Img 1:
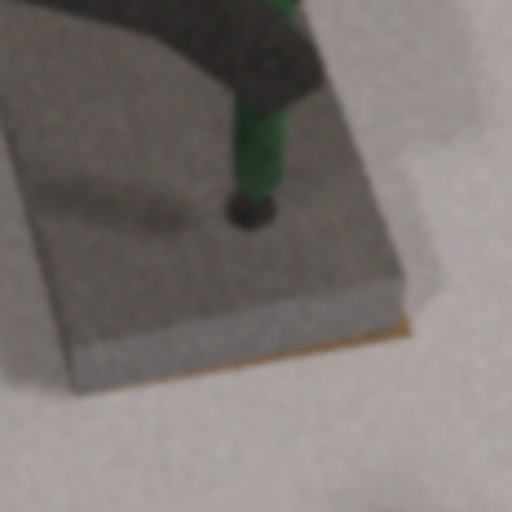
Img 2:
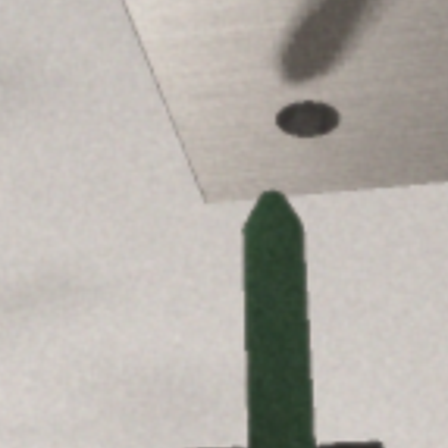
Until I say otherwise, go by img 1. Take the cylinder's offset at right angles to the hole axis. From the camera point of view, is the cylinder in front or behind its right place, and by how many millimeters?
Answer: In front, 4.5 mm

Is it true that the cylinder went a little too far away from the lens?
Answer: No
